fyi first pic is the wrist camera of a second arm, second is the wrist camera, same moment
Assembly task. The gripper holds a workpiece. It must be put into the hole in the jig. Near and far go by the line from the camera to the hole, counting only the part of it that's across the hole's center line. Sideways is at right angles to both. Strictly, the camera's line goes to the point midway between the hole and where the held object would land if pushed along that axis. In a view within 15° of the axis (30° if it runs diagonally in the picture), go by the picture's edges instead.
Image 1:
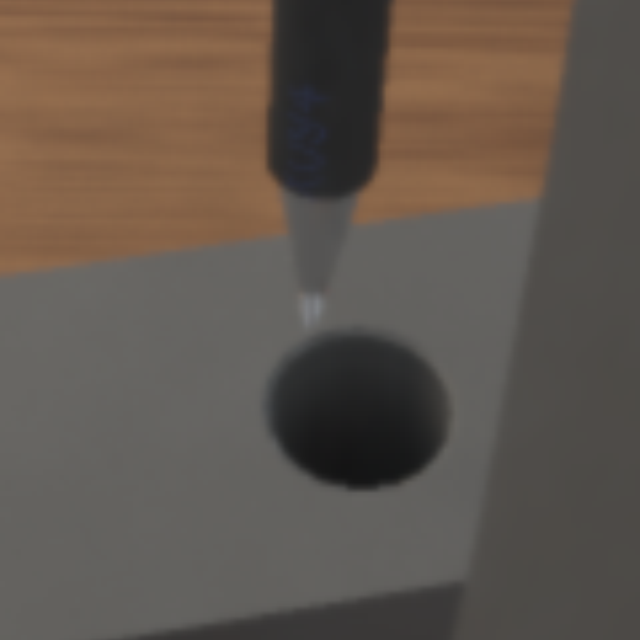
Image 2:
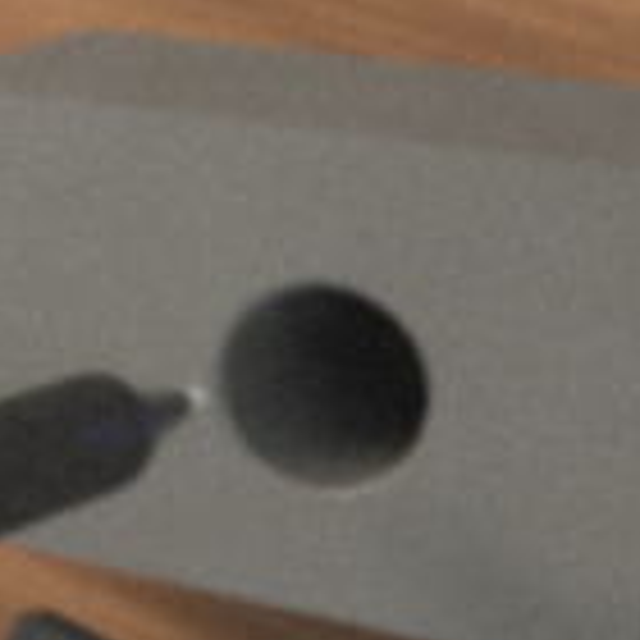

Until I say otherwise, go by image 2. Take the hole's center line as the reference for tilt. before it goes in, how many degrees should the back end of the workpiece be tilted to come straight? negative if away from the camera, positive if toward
-5°
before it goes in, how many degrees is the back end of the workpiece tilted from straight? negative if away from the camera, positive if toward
+5°
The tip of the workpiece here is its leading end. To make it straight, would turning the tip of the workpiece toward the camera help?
Yes
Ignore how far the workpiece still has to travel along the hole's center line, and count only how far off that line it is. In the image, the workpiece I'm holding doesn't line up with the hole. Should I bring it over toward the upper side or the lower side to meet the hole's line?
lower
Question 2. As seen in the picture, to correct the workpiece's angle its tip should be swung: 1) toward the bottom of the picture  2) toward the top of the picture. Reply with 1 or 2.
2
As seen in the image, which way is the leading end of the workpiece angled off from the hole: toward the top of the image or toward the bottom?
bottom
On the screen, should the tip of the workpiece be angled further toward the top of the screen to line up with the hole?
Yes
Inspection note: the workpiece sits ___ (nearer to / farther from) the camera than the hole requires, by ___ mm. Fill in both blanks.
Farther from, 2.6 mm
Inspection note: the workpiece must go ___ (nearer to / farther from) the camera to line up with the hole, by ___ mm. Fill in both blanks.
Nearer to, 2.6 mm
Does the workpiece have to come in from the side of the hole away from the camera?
Yes
